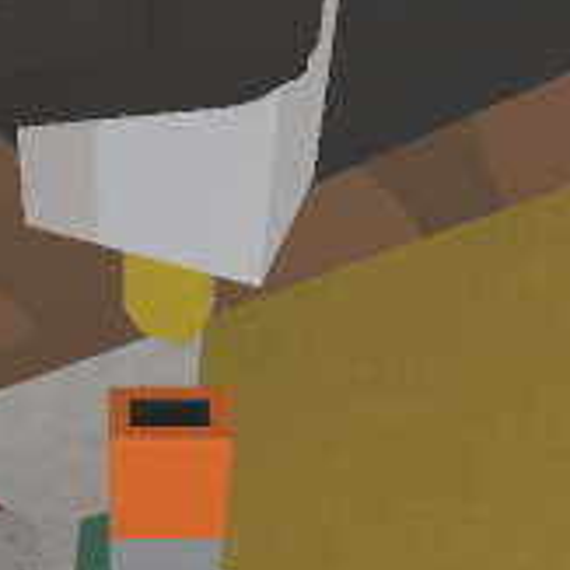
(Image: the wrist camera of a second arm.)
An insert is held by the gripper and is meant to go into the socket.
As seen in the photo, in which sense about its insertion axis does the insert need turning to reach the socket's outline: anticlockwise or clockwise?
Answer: anticlockwise

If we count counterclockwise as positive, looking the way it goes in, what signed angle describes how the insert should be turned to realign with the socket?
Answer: 22°

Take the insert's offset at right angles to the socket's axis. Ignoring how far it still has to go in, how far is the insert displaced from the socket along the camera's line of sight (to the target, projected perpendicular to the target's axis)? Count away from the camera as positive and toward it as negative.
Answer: -2.6 mm

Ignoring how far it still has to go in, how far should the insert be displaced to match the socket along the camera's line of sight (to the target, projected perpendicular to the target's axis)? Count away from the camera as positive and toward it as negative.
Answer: +2.6 mm
